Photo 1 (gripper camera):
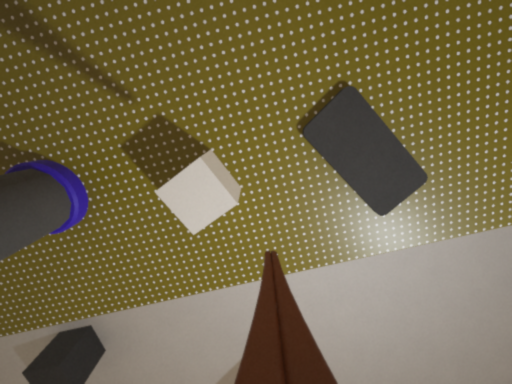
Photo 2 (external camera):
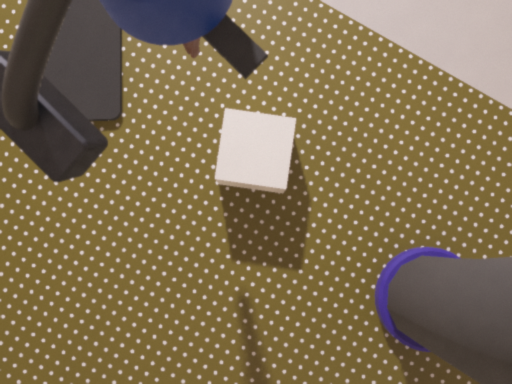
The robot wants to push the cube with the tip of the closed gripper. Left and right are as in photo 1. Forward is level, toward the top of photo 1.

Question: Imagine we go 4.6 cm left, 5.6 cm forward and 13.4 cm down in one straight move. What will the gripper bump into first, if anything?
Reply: Nothing
